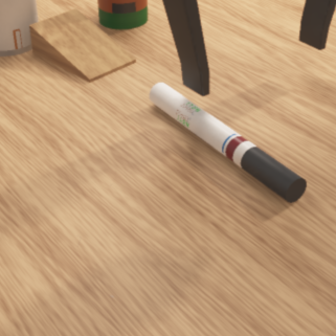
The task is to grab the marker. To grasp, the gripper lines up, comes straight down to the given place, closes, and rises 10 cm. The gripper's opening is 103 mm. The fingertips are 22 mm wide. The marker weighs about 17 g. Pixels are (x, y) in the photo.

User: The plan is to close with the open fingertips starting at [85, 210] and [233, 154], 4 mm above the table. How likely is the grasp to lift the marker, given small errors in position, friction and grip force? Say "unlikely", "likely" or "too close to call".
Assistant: unlikely
